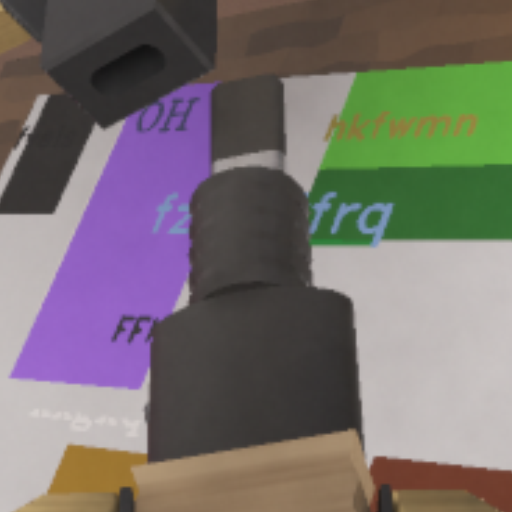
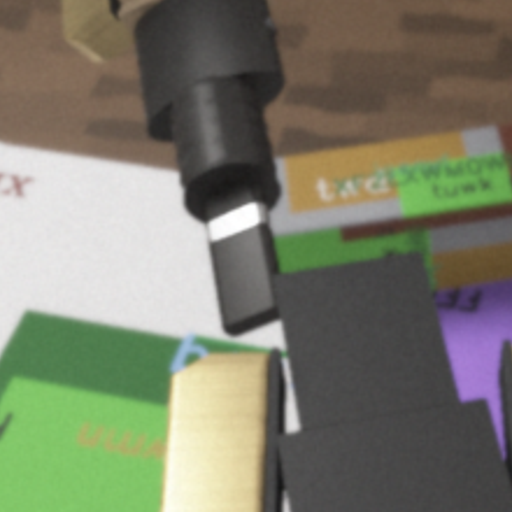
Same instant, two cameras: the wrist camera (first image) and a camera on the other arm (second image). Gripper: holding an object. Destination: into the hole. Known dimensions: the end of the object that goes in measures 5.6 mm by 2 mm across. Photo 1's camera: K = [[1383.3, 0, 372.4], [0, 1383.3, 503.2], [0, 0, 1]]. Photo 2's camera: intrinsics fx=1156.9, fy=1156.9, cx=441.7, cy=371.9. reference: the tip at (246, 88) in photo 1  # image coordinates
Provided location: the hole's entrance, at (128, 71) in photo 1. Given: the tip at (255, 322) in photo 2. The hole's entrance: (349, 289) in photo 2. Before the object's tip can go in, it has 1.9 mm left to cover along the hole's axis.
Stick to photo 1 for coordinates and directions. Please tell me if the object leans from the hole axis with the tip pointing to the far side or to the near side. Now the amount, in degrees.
far side, 1°
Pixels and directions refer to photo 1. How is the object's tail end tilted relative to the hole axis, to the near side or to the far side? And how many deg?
near side, 1°
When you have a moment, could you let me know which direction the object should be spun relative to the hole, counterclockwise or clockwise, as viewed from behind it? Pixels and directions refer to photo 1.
Counterclockwise
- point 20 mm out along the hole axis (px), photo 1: (116, 266)
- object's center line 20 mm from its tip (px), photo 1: (251, 281)
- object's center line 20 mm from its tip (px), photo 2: (221, 136)
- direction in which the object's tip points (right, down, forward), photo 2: [0.23, 0.84, -0.50]
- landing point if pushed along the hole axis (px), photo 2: (258, 342)
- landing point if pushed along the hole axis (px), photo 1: (246, 71)
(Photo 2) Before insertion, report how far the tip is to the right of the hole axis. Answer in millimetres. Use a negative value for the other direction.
-7.5
